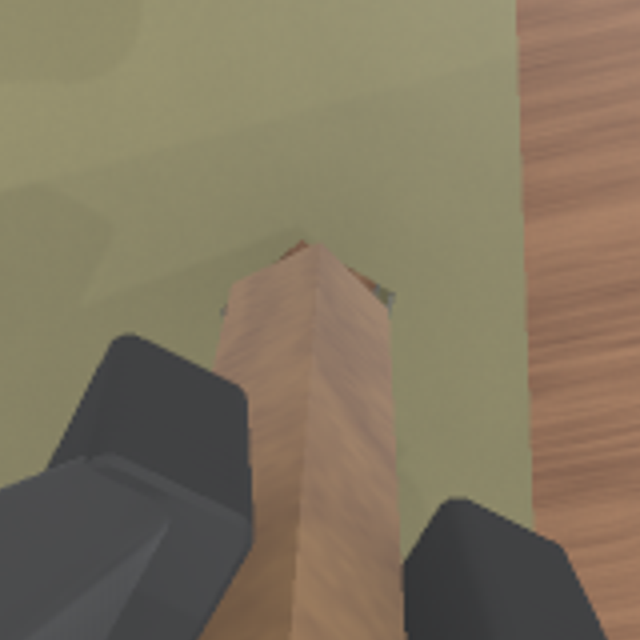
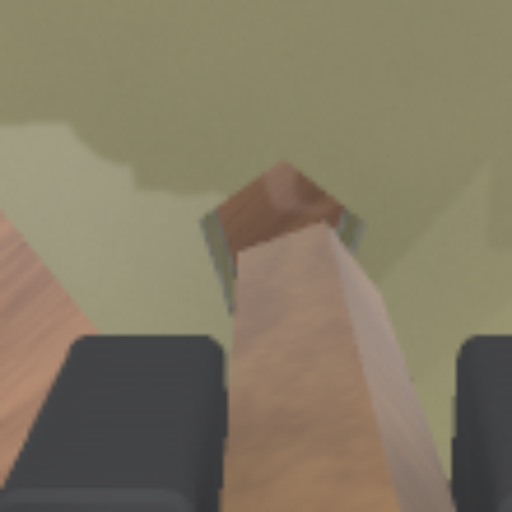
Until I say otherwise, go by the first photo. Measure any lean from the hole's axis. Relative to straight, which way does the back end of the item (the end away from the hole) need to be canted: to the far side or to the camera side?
Camera side
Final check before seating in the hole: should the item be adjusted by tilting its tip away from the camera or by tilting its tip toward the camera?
It should be adjusted by tilting its tip 2° away from the camera.
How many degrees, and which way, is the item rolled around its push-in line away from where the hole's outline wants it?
15° clockwise.
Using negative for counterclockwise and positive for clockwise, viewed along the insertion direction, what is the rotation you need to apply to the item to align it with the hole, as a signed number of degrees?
-15°
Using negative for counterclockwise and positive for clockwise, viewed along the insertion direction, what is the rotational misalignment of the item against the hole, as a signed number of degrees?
+15°
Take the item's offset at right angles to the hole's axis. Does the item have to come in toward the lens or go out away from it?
out
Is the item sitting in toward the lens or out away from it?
in
